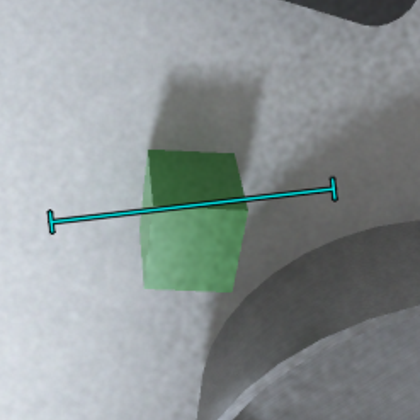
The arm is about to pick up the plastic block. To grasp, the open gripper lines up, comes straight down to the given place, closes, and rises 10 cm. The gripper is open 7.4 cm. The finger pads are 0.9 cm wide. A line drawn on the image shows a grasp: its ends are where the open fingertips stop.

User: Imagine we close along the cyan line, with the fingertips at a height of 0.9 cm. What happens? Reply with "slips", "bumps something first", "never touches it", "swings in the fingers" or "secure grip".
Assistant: secure grip
